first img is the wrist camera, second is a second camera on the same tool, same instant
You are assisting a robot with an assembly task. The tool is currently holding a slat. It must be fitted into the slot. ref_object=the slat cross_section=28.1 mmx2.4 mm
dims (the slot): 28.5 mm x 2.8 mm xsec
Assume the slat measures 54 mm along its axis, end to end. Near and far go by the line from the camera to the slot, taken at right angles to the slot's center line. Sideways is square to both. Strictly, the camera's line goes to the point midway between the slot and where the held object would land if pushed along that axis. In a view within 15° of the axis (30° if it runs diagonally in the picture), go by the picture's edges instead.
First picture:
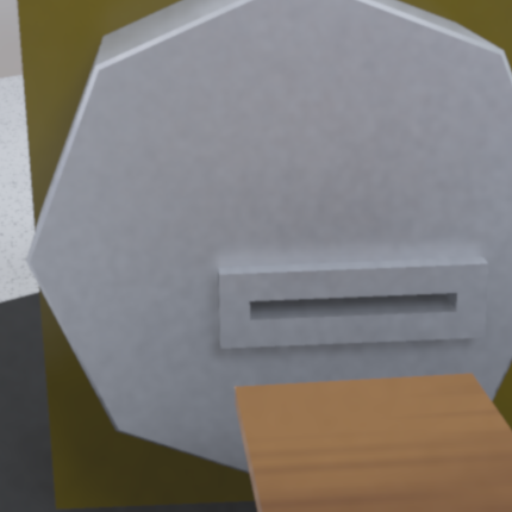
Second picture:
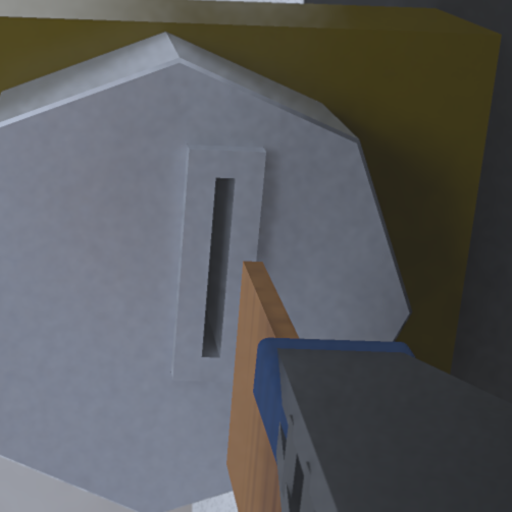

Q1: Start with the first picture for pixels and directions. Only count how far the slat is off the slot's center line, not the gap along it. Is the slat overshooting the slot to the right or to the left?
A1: left
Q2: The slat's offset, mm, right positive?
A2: -3.8 mm
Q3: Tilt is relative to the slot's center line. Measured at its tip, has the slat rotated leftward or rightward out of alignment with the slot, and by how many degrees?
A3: Leftward, 2°
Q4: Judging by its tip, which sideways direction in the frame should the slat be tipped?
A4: Right
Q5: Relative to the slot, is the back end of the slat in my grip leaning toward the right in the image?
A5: Yes
